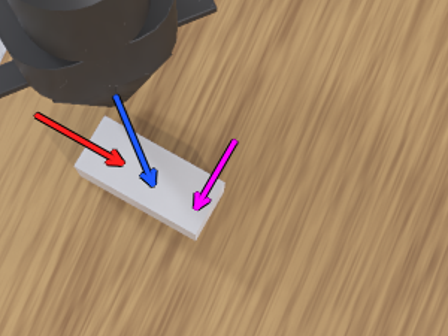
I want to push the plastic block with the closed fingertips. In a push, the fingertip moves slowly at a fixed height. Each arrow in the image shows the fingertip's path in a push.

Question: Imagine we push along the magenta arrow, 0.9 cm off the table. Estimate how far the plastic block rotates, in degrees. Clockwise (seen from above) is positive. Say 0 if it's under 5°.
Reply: 32

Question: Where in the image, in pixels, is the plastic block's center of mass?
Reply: (150, 179)

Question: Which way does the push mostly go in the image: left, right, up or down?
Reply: down

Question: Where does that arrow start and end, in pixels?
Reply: From (234, 141) to (196, 207)
